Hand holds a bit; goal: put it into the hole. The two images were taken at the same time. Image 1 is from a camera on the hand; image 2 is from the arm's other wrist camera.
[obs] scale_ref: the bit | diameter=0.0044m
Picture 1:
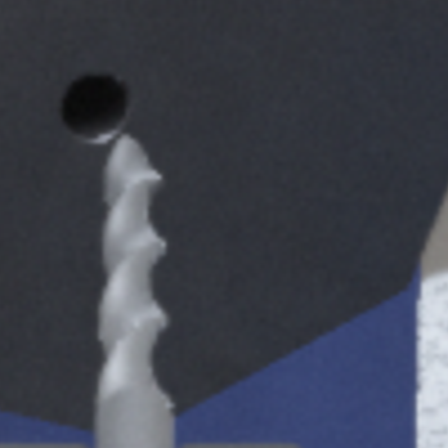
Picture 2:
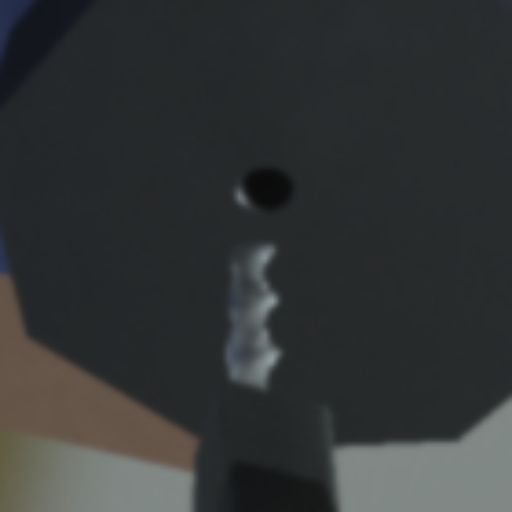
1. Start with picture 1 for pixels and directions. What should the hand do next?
Tilt the bit's tail end 17° right, pivoting on its leading end. Move the bit 0.9 mm toward the top of the picture. Then guide it straight in.
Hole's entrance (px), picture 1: (95, 107)
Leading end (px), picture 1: (134, 161)
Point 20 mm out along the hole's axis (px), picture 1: (174, 201)
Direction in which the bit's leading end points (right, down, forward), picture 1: [0.00, -0.28, 0.96]
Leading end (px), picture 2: (251, 251)
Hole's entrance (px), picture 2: (266, 190)
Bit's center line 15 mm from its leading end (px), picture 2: (252, 319)
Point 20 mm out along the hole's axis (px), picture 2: (255, 326)
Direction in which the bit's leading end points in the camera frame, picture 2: [0.00, -0.28, 0.96]
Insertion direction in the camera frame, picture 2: [0.06, -0.54, 0.84]
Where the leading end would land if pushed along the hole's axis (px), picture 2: (256, 190)
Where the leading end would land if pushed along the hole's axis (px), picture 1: (98, 118)
